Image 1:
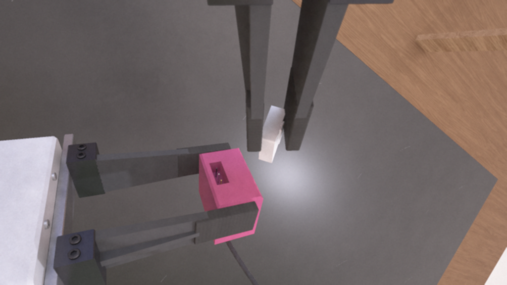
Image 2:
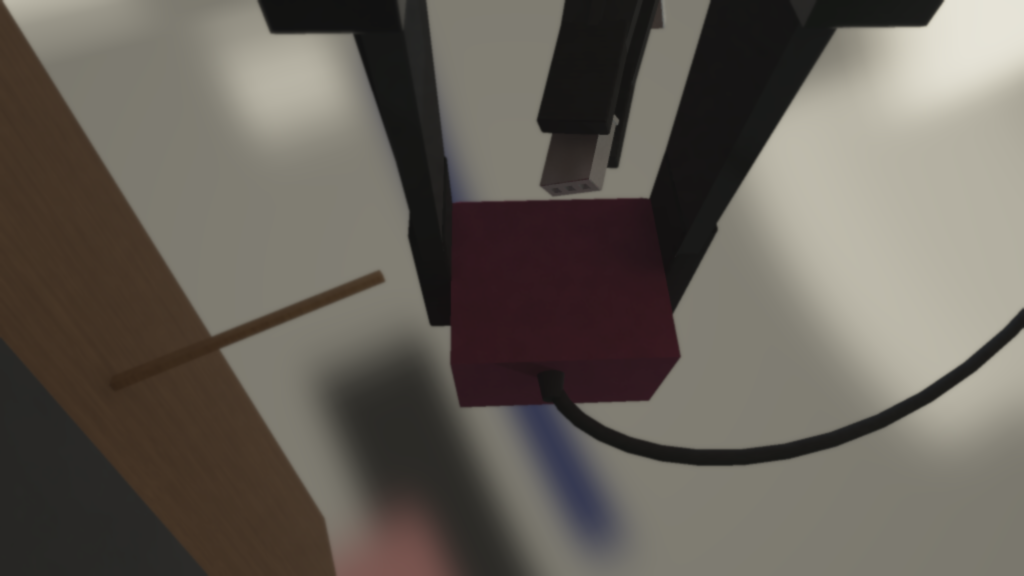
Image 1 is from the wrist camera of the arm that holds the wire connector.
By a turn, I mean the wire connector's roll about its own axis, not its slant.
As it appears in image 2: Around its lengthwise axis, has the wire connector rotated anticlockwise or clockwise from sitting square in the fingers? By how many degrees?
21° anticlockwise
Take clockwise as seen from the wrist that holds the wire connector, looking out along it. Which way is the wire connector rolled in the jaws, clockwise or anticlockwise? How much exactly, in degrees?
21° clockwise
